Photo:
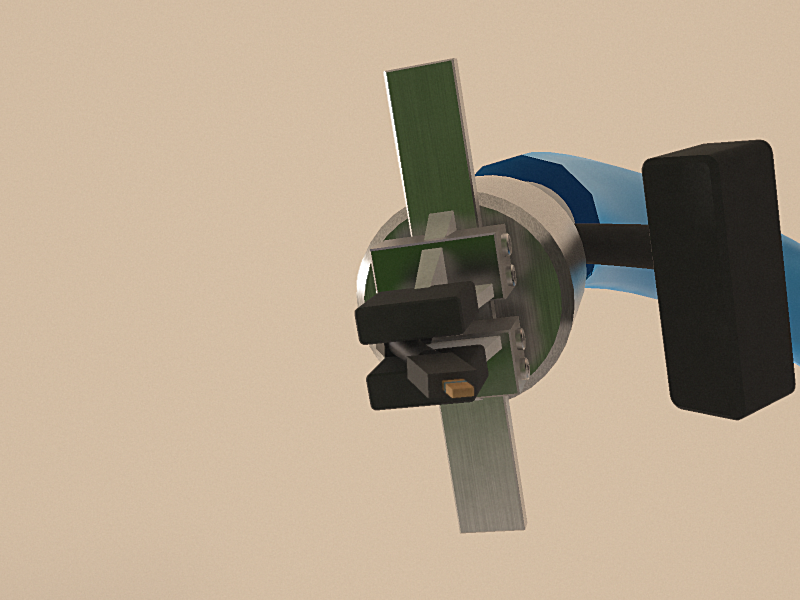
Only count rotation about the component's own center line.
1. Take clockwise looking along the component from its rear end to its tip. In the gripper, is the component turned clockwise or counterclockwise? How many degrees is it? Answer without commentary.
7° counterclockwise
